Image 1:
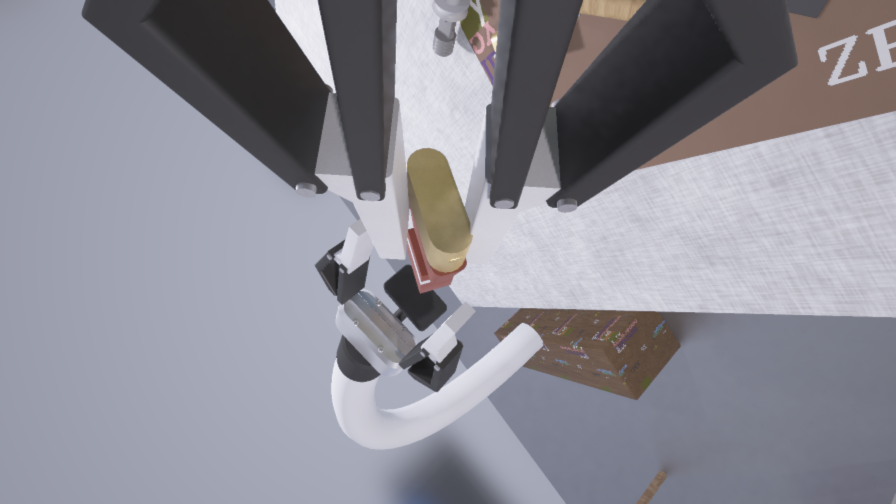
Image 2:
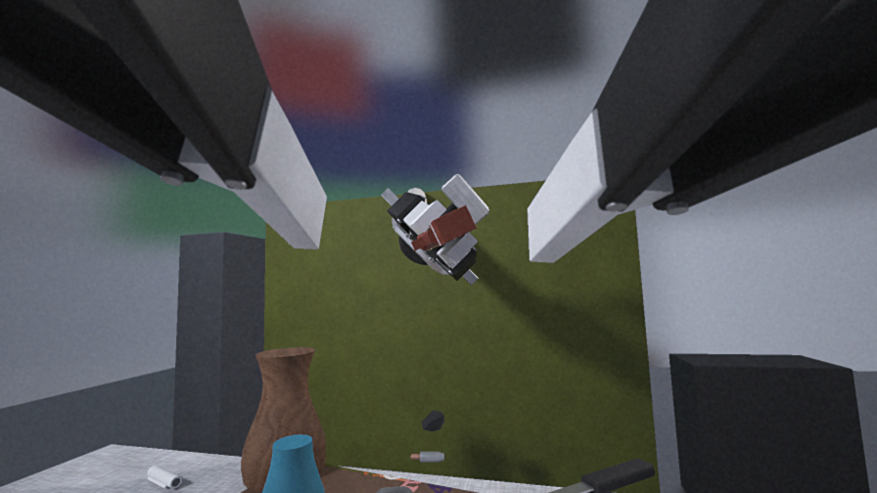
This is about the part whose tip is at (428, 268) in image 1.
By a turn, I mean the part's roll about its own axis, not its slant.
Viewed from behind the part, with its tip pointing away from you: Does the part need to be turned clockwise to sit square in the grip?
Yes
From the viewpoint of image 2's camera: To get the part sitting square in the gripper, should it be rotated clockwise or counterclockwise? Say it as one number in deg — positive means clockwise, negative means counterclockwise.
-20
